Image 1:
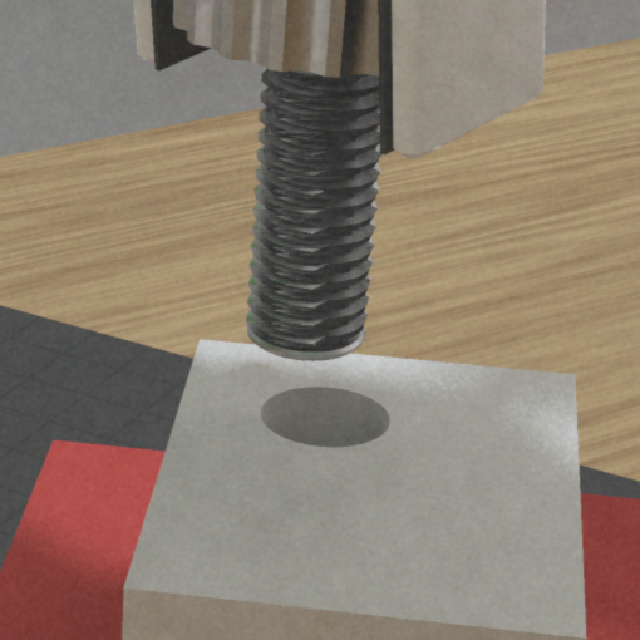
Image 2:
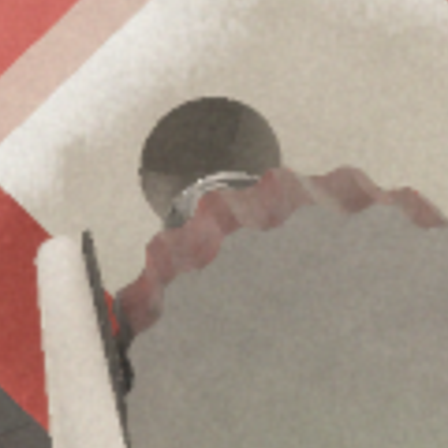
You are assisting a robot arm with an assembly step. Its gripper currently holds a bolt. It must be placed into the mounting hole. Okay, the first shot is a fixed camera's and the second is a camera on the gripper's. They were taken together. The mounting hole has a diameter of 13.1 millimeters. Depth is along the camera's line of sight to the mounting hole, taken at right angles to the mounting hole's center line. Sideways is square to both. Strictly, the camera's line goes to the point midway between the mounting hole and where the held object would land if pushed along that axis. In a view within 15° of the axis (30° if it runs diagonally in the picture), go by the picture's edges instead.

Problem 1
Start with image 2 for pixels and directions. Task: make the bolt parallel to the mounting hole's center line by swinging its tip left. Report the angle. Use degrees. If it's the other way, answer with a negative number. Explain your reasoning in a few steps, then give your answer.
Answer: Tip at (226, 235)
30 mm back along its center line: (296, 352)
If it were straight, that would be at (292, 353)
The difference has a component of 4.1 px right
At about 14.06 px/mm, that's 4.1 / 14.06 = 0.3 mm
Its back end leans asin(0.3 / 30) = 1° that way, so its tip points left
Answer: -1
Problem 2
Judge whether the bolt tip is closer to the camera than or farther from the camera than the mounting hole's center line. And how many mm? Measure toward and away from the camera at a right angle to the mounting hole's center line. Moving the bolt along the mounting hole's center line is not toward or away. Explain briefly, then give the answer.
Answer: Image 2: tip at (226, 235), mounting hole at (210, 167)
Image 1: tip at (305, 336), mounting hole at (325, 416)
Let g be the gap along the axis, d the offset away from image 2's camera, and s the offset to the right in image 2
s ≈ -1.8 mm
In image 2 it looks 5.8 mm out along the axis: 0.29 g + 0.96 d + 0.02 s = 5.8
In image 1 it looks 7.7 mm out along the axis: 0.89 g - 0.44 d - 0.13 s = 7.7
Solving: g = 9.9 mm, d = 3.1 mm
Answer: 3.1 mm farther
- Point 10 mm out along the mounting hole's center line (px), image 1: (331, 326)
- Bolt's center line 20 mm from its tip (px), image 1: (319, 145)
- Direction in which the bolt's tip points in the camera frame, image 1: [-0.03, 0.89, 0.45]
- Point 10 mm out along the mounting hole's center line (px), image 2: (227, 196)
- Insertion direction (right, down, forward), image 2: [-0.04, -0.35, 0.94]
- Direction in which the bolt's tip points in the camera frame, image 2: [-0.05, -0.35, 0.94]
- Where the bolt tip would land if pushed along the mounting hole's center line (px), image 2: (209, 204)
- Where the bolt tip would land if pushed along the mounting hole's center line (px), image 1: (298, 425)
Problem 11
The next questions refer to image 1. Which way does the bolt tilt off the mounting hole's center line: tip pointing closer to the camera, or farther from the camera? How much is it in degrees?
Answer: 0 deg
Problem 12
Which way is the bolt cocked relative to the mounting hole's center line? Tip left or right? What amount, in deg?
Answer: 0 deg
